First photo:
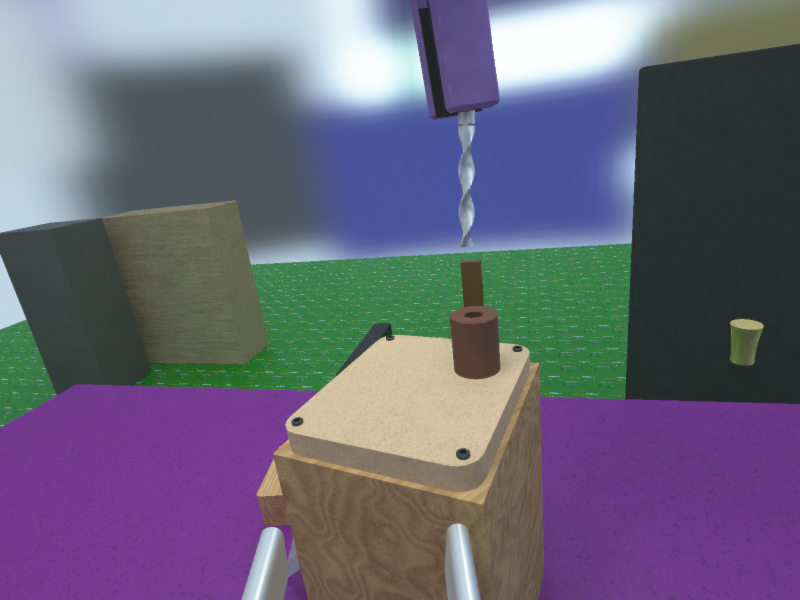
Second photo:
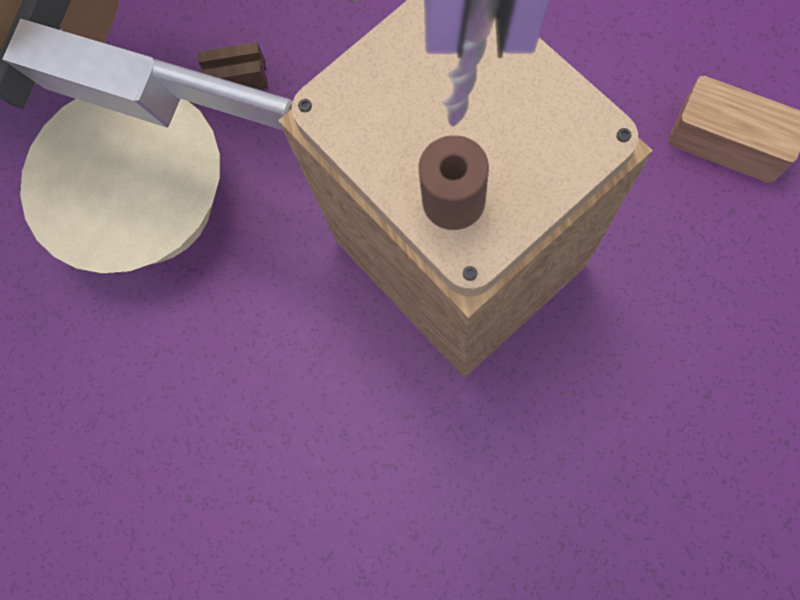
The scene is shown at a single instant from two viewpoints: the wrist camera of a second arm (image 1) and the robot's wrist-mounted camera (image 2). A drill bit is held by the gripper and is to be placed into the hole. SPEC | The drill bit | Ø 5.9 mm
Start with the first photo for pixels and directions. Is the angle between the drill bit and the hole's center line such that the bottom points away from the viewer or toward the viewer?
toward

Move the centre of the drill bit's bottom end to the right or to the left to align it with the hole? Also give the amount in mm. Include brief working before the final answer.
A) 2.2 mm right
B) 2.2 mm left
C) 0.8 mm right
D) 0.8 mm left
Bottom at (466, 246), hole at (473, 313)
Gap along the axis ≈ 26.9 mm
Pushed straight in, it lands at (471, 314)
Its miss has a component of 2.0 px to the left
Scale that way ≈ 2.61 px/mm
Offset = 2.0 / 2.61 = 0.8 mm
=> C

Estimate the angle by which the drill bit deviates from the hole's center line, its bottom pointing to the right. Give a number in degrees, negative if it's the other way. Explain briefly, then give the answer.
Bottom at (466, 246)
30 mm back along its center line: (466, 162)
If it were straight, that would be at (460, 162)
The difference has a component of 6.4 px to the right
At about 2.88 px/mm, that's 6.4 / 2.88 = 2.2 mm
Its tail end leans asin(2.2 / 30) = 4° that way, so its bottom points to the left
=> -4
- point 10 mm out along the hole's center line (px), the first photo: (471, 289)
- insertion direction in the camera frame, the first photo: [0.12, 0.94, 0.32]
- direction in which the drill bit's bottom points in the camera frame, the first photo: [0.03, 0.98, 0.19]
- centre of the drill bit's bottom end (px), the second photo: (452, 114)
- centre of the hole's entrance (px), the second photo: (453, 166)
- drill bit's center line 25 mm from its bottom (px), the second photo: (464, 68)
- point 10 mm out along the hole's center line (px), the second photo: (453, 150)
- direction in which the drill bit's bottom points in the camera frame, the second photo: [-0.01, 0.11, 0.99]
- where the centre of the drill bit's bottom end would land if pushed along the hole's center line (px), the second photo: (453, 163)
